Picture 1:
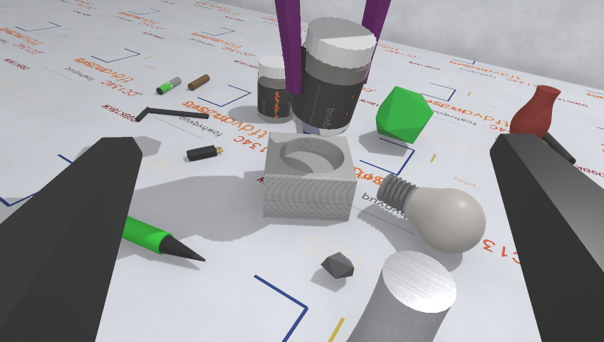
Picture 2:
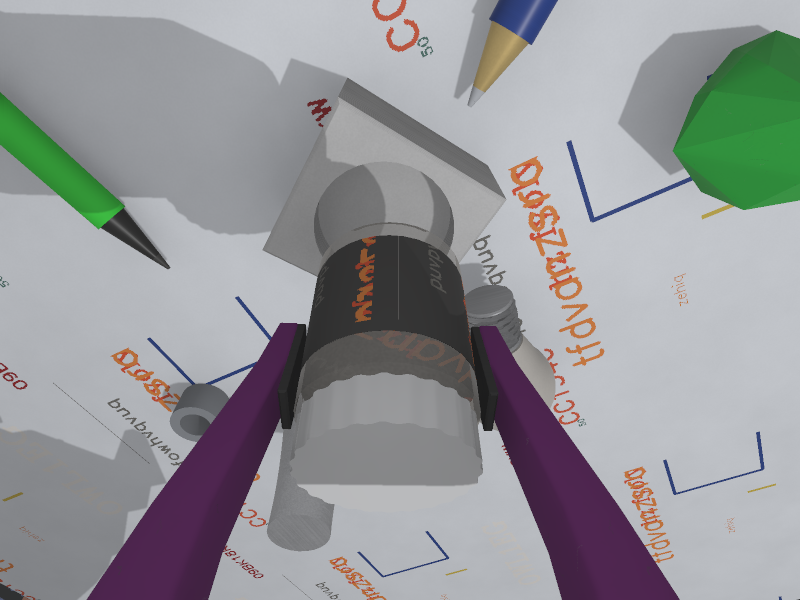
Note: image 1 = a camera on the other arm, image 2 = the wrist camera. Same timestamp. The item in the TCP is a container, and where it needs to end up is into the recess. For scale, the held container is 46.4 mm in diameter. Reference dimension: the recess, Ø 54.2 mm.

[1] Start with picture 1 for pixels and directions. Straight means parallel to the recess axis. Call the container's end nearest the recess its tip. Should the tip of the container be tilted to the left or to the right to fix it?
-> The tip should be tilted to the right.
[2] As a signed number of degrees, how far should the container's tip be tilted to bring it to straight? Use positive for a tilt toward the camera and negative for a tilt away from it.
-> +9.8°
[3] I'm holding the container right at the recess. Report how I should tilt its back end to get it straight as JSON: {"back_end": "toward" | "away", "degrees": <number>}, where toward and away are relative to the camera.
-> {"back_end": "away", "degrees": 9.8}
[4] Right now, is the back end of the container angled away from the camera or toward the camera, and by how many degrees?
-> Toward the camera, 9.8 degrees
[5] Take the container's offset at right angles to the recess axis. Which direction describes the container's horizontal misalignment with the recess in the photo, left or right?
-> Right
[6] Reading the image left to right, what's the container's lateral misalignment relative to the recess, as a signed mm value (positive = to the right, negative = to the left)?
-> +2.6 mm
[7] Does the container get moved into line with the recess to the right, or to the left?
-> left
